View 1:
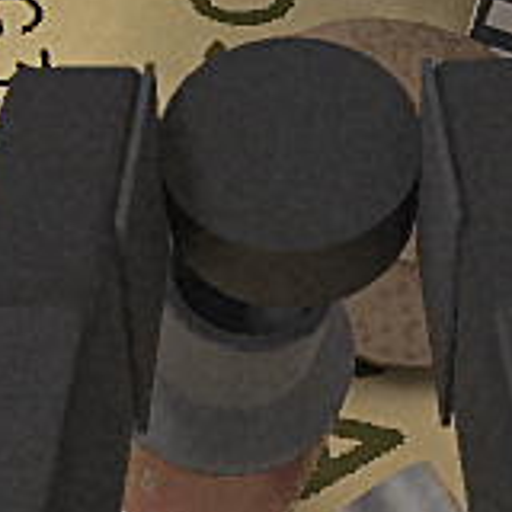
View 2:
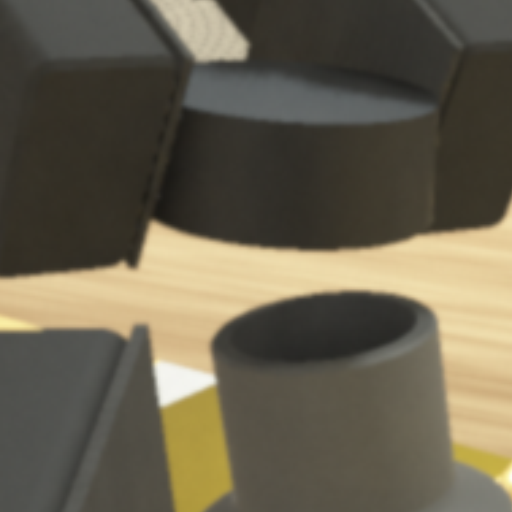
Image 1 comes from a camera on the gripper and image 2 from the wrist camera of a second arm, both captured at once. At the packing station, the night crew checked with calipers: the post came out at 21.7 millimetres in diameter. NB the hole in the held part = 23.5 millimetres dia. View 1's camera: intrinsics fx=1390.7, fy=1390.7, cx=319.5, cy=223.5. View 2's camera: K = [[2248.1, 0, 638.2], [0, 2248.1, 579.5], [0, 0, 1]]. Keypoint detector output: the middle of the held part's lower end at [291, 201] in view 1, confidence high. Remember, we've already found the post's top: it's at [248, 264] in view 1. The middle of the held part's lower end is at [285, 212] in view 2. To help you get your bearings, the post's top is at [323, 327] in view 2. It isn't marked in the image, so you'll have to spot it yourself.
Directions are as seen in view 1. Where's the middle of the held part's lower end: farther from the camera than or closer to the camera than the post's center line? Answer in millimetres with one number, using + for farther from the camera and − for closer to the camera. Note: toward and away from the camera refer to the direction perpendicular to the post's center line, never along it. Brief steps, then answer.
View 1: lower end at [291, 201], post at [248, 264]
View 2: lower end at [285, 212], post at [323, 327]
Let g be the gap along the axis, d the offset away from view 1's camera, and s the offset to the right in view 1
s ≈ 2.7 mm
In view 1 it looks 7.6 mm out along the axis: 0.49 g + 0.87 d - 0.02 s = 7.6
In view 2 it looks 10.7 mm out along the axis: 0.94 g - 0.32 d - 0.1 s = 10.7
Solving: g = 12.3 mm, d = 1.9 mm
Final answer: 1.9

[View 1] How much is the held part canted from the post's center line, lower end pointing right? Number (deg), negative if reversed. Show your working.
Lower end at [291, 201]
10 mm back along its center line: [290, 145]
If it were straight, that would be at [307, 150]
The difference has a component of 17.9 px left
At about 9.97 px/mm, that's 17.9 / 9.97 = 1.8 mm
Its rear end leans asin(1.8 / 10) = 10° that way, so its lower end points right
Final answer: 10
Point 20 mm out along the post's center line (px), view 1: [273, 170]
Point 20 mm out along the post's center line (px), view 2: [295, 120]
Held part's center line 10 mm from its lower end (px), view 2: [289, 103]
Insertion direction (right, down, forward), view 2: [0.07, 0.89, 0.45]
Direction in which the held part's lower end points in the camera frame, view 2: [-0.10, 0.92, 0.39]
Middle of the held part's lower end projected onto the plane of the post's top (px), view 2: [303, 339]
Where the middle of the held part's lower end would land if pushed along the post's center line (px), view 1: [275, 256]
